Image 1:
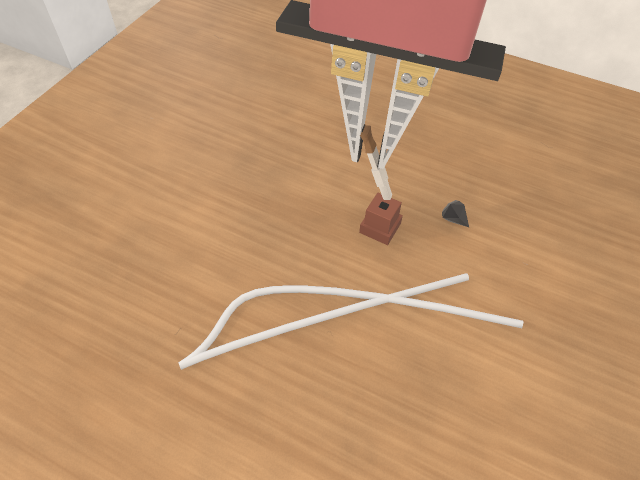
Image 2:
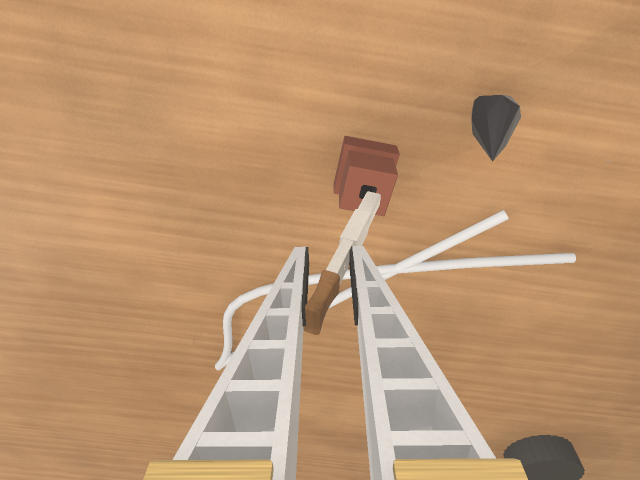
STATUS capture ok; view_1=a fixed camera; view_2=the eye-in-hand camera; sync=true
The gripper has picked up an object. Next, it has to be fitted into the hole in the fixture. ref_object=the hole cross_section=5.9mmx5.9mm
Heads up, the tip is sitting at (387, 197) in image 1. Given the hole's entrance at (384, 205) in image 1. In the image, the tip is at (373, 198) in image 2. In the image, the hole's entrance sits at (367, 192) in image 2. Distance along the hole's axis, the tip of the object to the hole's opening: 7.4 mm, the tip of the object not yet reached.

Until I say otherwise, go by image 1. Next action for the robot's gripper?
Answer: Swing the object's tail end 19° right, pivoting on its tip. Roll it 8° clockwise, as seen from its tail end. Move the object 1.5 mm left and 1.6 mm to the near side. Then push it straight in.
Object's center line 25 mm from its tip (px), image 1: (378, 170)
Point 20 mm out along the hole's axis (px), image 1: (387, 185)
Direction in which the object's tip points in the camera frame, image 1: [0.32, 0.60, 0.74]
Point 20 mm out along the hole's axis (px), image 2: (371, 222)
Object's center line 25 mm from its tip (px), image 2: (351, 240)
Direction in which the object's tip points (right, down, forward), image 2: [0.36, -0.59, 0.72]
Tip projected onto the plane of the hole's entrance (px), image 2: (371, 188)
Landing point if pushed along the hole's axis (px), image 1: (386, 204)
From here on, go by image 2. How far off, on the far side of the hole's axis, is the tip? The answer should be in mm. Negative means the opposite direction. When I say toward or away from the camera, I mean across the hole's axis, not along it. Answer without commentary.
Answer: -1.4
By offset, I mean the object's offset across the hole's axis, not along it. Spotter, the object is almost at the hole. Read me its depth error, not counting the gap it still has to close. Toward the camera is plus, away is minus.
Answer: +1.4 mm
